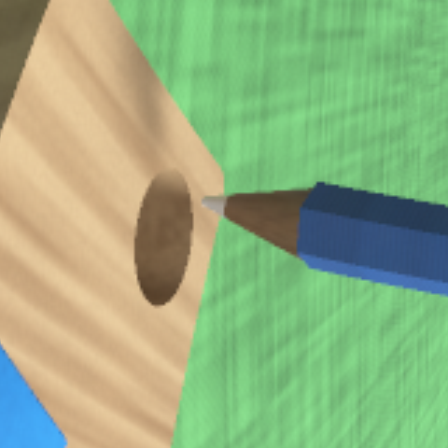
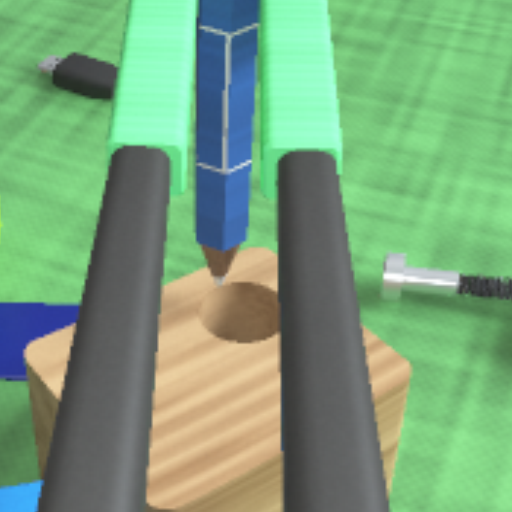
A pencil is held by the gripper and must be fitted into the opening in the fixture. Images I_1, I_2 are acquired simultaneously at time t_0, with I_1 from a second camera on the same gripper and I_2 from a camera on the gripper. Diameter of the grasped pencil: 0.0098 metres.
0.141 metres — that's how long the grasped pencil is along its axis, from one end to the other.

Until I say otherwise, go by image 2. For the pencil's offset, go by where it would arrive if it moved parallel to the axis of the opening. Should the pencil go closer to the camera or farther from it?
Closer
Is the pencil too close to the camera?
No.
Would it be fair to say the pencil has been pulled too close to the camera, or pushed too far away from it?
pushed
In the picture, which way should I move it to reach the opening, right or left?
right
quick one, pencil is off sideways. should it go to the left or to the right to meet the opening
to the right
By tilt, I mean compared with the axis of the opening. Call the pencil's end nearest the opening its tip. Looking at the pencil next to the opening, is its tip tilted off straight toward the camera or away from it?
Its tip is tilted off away from the camera.
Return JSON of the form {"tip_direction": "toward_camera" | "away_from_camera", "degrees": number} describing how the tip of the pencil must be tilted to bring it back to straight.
{"tip_direction": "toward_camera", "degrees": 6}
